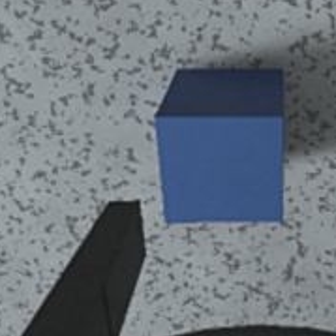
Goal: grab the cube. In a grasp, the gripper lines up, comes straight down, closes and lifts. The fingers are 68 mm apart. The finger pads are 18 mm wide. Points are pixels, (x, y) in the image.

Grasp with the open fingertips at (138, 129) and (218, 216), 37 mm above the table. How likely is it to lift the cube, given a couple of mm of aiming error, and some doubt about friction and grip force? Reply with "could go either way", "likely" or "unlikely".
unlikely
